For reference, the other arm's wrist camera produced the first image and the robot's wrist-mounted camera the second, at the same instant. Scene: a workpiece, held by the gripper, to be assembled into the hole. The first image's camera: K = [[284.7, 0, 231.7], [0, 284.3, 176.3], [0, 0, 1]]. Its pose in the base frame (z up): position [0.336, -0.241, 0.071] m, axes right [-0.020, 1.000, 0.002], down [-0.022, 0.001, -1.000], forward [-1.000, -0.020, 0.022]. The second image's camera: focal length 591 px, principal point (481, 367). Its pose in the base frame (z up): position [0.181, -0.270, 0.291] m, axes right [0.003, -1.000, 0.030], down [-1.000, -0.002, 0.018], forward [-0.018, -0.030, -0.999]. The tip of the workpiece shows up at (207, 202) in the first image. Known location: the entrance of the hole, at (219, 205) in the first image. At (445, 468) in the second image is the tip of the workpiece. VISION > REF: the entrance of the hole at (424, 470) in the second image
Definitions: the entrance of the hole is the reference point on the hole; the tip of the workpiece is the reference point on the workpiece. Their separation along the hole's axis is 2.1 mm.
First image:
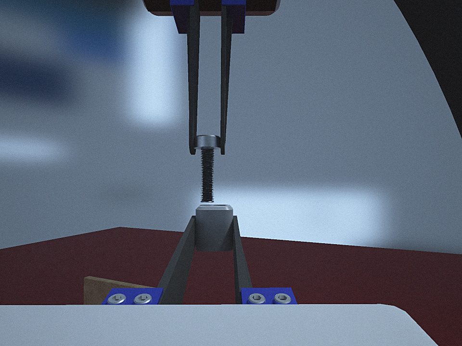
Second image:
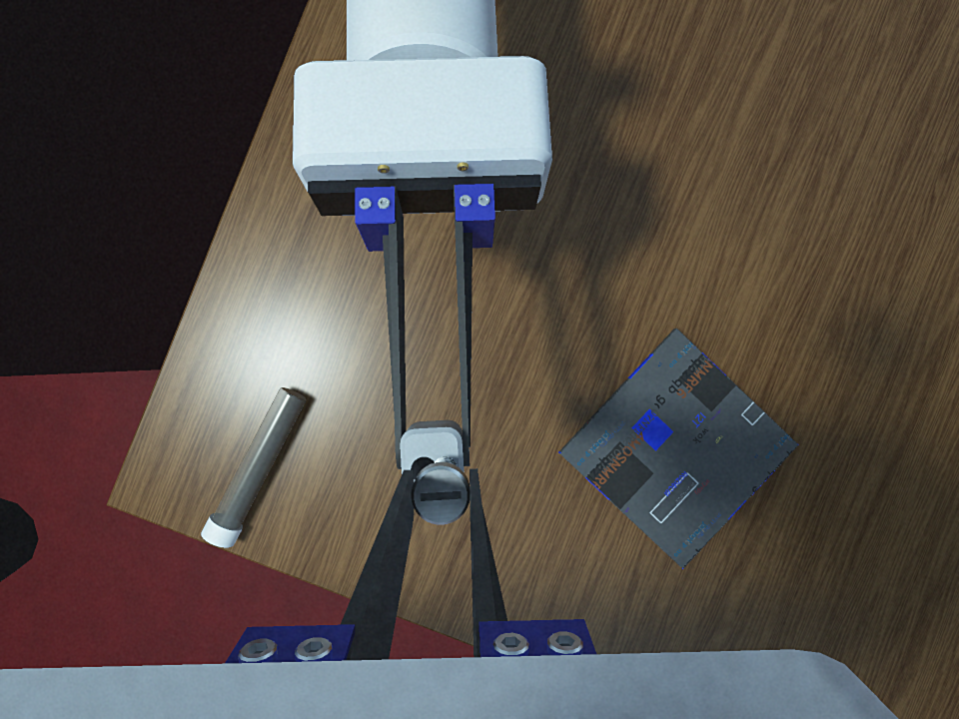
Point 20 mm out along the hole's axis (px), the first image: (219, 176)
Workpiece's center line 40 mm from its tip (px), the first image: (207, 145)
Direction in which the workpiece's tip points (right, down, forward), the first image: [0.00, 1.00, -0.02]
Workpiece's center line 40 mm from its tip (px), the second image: (441, 491)
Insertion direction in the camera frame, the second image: [-0.03, -0.02, 1.00]
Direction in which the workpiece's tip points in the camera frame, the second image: [-0.03, -0.02, 1.00]
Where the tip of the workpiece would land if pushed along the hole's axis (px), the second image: (445, 467)
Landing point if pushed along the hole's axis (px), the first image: (207, 205)

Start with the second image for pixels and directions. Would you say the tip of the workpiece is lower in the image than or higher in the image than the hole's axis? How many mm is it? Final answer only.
Higher, 0.9 mm

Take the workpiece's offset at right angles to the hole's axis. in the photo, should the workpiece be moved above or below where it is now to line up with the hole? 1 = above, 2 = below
2

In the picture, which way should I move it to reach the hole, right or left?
left

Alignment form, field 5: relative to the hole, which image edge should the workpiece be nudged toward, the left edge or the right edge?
Left edge

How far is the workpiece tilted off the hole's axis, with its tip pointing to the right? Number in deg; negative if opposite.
0

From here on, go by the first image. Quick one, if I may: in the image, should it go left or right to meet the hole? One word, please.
right
